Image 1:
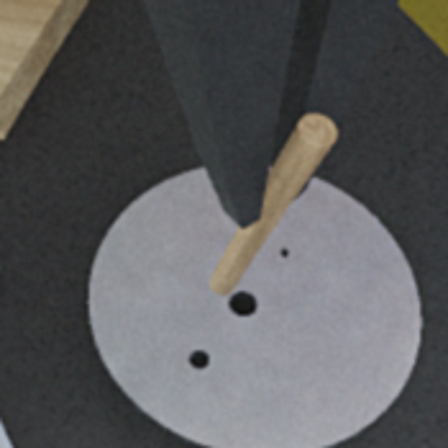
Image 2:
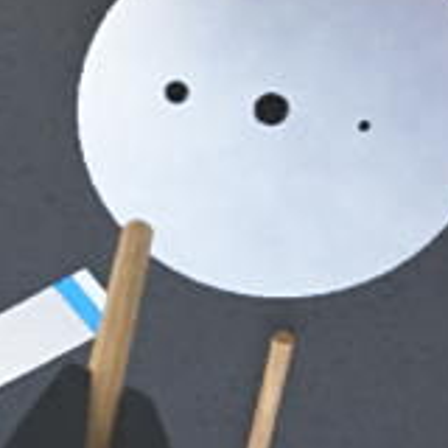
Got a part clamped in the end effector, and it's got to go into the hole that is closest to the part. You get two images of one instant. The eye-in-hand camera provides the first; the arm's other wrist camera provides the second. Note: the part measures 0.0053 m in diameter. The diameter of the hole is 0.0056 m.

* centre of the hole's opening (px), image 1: [199, 359]
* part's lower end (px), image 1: [222, 283]
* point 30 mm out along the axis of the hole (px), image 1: [209, 312]
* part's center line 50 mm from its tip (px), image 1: [288, 176]
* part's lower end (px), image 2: [138, 231]
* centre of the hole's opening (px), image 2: [176, 92]
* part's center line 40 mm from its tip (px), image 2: [99, 403]
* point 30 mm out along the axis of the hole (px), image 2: [168, 157]
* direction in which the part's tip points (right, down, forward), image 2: [0.11, -0.48, 0.87]
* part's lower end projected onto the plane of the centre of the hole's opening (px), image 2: [158, 101]
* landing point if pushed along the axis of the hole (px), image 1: [200, 374]
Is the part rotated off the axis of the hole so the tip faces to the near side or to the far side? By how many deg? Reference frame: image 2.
near side, 8 degrees
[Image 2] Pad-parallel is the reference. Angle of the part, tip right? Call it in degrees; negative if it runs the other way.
0
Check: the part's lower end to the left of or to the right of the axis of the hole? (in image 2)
left
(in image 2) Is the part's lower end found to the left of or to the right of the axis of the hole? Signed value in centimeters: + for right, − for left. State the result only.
-0.35
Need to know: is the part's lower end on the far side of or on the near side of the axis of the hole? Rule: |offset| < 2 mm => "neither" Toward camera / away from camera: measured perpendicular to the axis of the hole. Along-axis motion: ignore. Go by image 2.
far side
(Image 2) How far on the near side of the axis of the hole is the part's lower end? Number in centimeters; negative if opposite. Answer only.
-0.26
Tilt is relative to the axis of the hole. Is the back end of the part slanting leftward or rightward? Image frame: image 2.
It slants leftward.
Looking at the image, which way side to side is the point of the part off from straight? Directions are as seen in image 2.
Right
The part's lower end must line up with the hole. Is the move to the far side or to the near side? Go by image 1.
far side
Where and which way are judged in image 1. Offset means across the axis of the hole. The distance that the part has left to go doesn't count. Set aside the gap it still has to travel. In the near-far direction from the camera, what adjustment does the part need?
Move it farther from the camera.
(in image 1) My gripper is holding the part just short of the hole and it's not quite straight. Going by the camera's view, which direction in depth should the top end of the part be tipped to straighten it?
Away from the camera
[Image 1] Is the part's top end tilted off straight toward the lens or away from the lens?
Toward the lens, 5 degrees.
